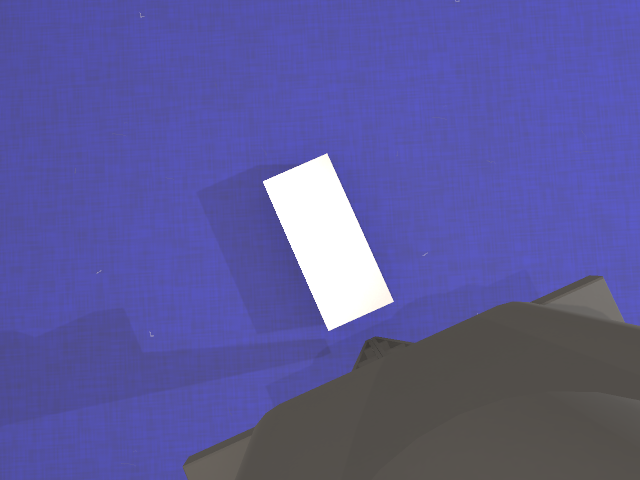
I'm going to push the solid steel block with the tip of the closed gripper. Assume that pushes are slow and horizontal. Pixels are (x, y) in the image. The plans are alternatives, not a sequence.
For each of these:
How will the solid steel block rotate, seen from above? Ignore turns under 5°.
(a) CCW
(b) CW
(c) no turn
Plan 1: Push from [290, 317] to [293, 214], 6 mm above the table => b
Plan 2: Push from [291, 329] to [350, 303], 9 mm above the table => a
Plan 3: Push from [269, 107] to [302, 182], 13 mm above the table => c
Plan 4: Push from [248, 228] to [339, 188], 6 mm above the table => b
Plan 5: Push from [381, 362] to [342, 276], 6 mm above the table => c
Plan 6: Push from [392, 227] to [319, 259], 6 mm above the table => b
